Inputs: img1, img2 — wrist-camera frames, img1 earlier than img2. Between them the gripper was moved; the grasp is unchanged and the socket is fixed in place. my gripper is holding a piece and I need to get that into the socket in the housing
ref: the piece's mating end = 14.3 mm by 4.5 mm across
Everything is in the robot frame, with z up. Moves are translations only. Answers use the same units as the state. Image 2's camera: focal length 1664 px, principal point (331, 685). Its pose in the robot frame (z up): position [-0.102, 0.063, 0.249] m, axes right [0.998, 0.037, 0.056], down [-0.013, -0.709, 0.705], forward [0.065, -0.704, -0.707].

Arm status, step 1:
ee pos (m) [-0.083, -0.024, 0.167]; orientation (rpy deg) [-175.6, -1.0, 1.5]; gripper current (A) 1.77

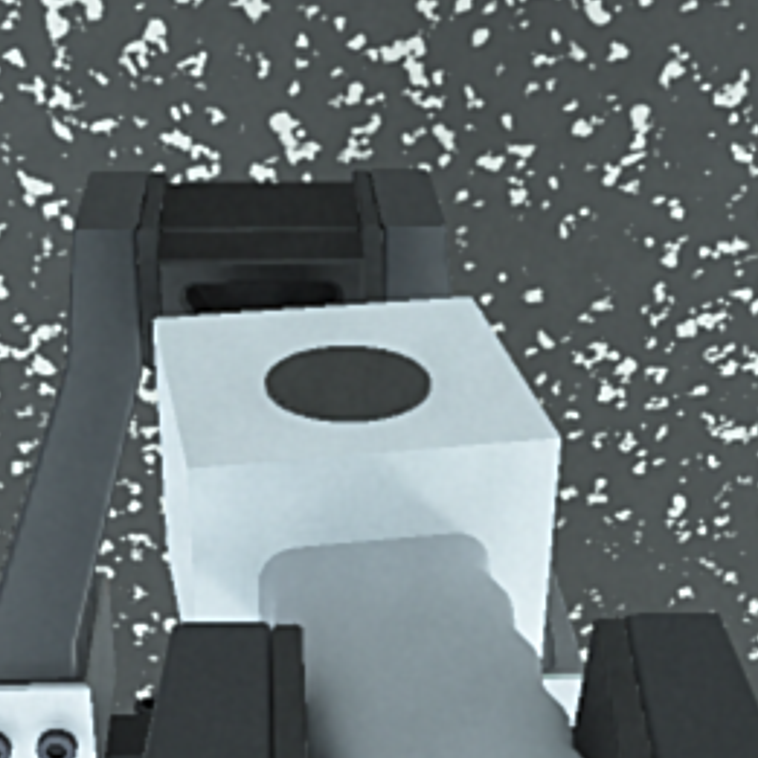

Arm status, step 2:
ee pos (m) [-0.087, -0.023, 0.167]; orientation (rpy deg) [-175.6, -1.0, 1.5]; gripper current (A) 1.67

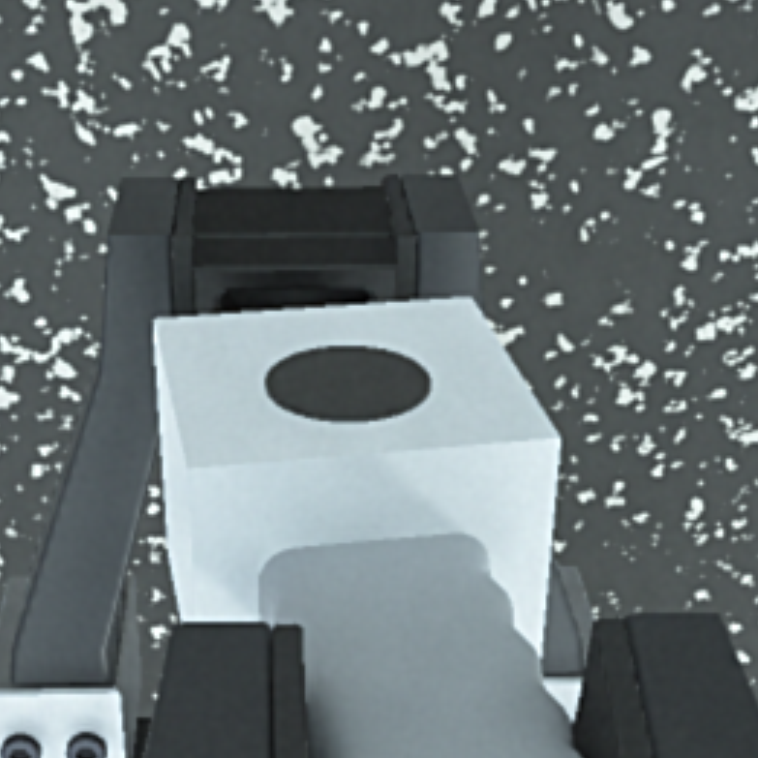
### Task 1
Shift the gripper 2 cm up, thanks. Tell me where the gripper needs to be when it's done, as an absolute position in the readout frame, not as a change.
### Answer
[-0.087, -0.023, 0.187]

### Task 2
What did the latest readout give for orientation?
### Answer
[-175.6, -1.0, 1.5]

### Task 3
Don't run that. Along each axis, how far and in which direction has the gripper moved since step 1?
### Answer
[-0.004, 0.001, 0.000]

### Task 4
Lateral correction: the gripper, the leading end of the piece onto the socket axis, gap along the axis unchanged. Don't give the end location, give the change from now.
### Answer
[0.002, 0.000, 0.000]
